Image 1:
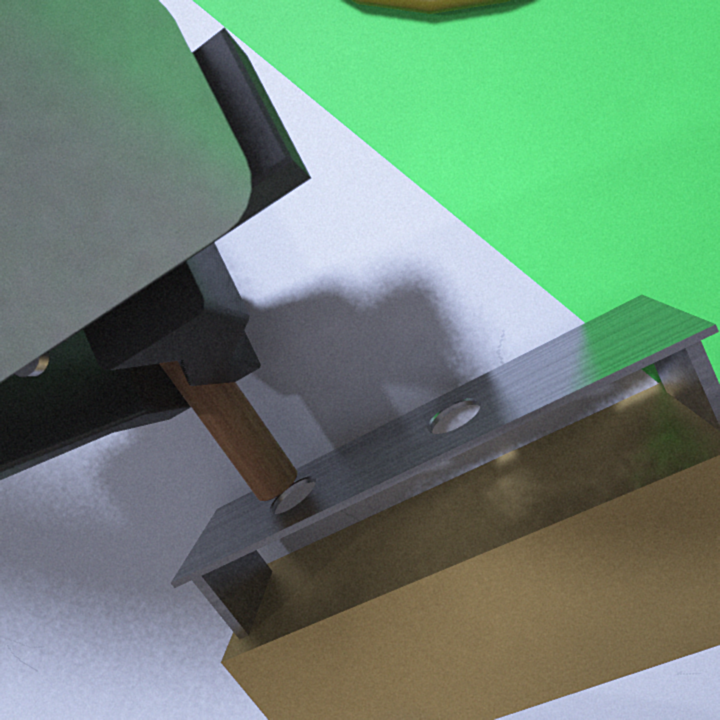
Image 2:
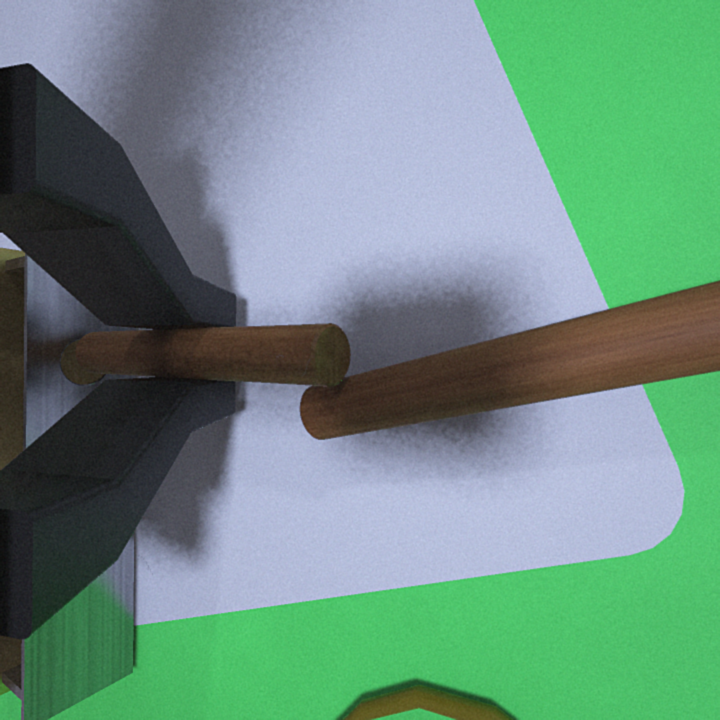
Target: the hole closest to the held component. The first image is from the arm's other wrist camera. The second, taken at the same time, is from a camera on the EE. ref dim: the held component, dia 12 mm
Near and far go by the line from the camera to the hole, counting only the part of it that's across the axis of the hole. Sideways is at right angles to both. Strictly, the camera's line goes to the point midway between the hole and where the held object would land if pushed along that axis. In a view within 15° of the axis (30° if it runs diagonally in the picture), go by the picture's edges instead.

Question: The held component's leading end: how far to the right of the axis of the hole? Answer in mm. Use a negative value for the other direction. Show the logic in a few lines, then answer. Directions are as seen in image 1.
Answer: Tip at [279, 486], hole at [292, 494]
Gap along the axis ≈ 3.0 mm
Pushed straight in, it lands at [285, 495]
Its miss has a component of 6.7 px left
Scale that way ≈ 4.05 px/mm
Offset = 6.7 / 4.05 = 1.7 mm
=> -1.7
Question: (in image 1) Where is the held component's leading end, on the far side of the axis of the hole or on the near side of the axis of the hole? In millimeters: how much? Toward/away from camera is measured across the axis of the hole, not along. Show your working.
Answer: Image 1: tip at [279, 486], hole at [292, 494]
Image 2: tip at [96, 352], hole at [85, 362]
Let g be the gap along the axis, d the offset away from image 1's camera, and s the offset to the right in image 1
s ≈ -1.6 mm
In image 1 it looks 3.8 mm out along the axis: 0.93 g + 0.36 d = 3.8
In image 2 it looks 2.5 mm out along the axis: 0.44 g + 0.76 d + 0.48 s = 2.5
Solving: g = 3.1 mm, d = 2.5 mm
=> Far side, 2.5 mm
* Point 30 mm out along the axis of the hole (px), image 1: [225, 399]
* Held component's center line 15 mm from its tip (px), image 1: [246, 440]
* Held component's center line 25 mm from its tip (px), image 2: [146, 353]
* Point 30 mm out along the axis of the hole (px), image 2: [145, 363]
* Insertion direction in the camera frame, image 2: [-0.82, -0.01, 0.57]
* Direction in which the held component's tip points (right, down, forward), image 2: [-0.82, -0.01, 0.57]
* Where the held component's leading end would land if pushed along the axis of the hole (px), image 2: [91, 352]
